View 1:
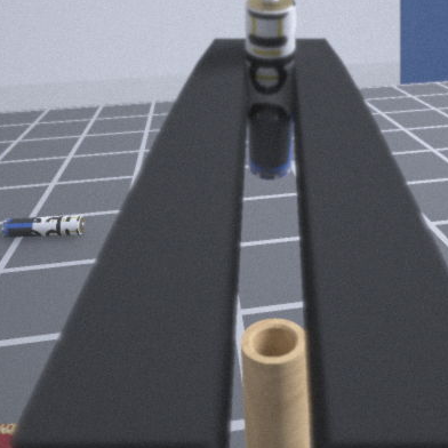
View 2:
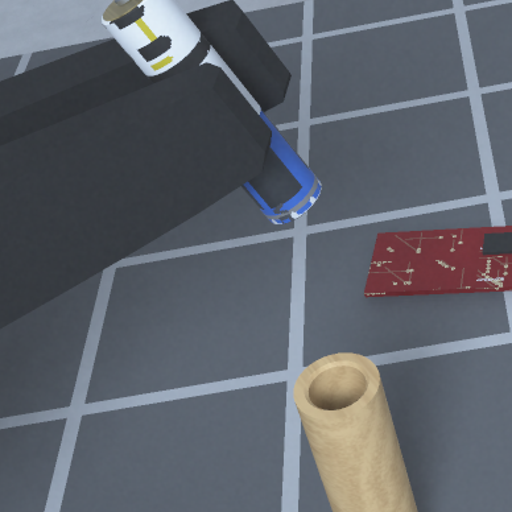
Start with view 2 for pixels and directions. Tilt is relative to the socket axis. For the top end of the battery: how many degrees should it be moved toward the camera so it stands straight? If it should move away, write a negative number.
+6°
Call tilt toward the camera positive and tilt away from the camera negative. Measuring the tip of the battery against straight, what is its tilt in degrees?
+6°
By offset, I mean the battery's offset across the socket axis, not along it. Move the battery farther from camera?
Yes
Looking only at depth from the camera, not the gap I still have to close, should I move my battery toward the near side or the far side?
Toward the far side.
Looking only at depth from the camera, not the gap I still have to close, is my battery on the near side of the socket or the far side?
It's on the near side.
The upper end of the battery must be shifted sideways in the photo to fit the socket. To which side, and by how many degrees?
Right, 20°
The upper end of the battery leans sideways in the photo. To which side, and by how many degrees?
Left, 20°
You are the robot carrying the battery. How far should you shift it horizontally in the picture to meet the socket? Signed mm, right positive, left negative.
-2.6 mm
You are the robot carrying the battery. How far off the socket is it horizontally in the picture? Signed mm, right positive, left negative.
+2.6 mm
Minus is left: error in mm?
2.6 mm
